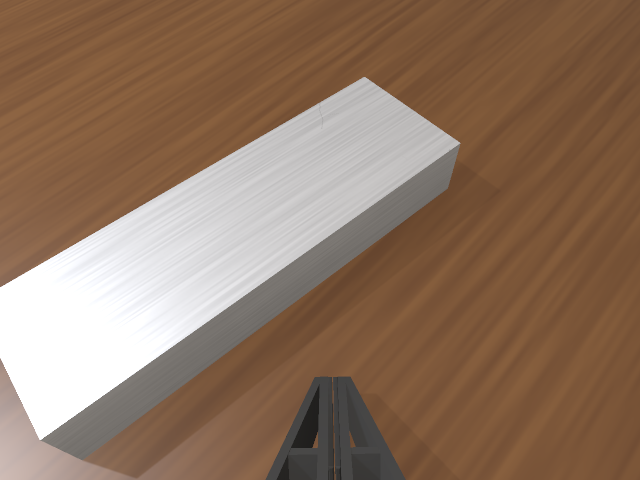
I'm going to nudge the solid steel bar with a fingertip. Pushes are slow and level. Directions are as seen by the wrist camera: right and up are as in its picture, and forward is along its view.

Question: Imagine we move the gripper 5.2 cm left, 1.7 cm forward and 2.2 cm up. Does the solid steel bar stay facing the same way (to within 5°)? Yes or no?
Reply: No
